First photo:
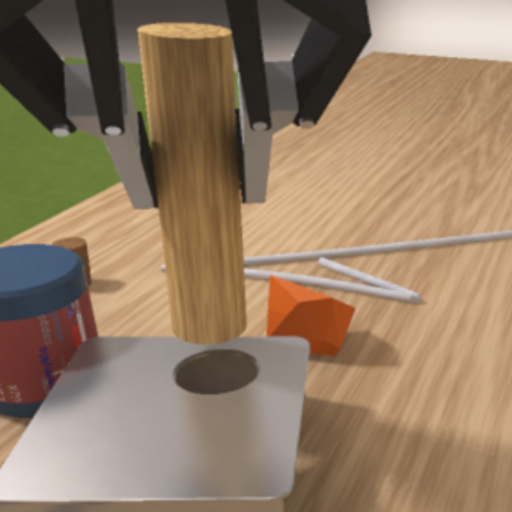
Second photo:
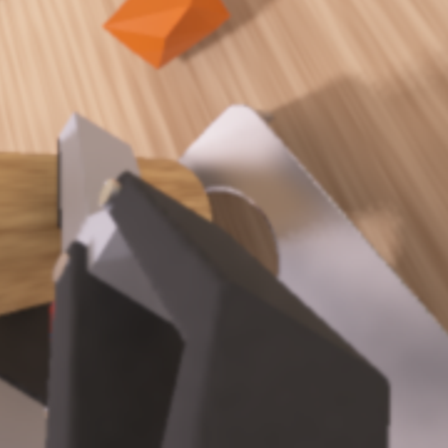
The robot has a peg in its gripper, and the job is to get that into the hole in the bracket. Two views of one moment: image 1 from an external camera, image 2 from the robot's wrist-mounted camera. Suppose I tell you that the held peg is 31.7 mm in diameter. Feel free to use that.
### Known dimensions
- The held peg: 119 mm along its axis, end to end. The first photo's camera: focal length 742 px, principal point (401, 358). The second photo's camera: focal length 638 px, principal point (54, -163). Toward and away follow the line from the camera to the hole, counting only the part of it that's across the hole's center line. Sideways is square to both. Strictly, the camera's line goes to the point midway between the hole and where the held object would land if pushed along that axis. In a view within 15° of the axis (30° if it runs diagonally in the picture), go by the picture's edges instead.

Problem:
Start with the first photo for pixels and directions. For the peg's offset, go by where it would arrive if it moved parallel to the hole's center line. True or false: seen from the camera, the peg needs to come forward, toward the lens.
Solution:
True
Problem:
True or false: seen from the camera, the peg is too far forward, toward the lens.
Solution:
False
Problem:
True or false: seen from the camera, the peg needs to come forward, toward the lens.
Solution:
True
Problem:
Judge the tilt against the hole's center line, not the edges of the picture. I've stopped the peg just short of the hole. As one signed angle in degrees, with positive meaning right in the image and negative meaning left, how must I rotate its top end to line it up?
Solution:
-2°
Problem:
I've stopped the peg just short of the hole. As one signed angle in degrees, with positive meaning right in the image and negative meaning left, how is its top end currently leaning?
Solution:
2°
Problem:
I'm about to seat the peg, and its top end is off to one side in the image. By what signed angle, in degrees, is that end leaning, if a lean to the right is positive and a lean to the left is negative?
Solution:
2°
